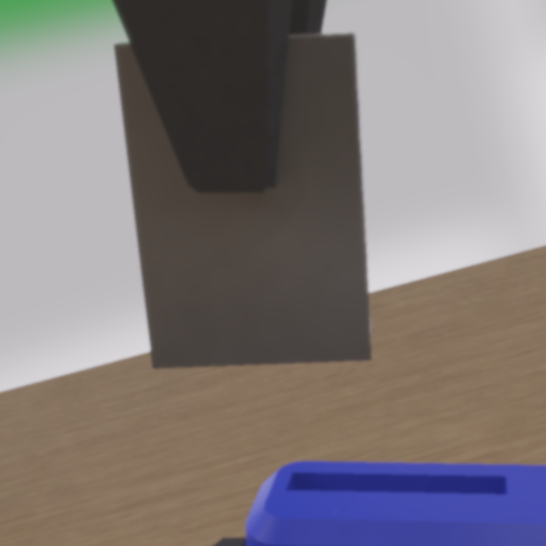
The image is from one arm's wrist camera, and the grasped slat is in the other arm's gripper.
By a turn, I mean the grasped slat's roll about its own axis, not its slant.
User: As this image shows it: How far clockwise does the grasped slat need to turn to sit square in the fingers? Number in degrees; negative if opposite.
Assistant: 8

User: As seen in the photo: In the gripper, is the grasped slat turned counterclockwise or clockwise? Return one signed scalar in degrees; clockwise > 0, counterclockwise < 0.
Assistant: -8

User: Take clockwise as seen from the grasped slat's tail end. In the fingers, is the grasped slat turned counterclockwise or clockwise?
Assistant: counterclockwise

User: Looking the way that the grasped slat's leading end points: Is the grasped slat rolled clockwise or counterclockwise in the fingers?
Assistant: counterclockwise
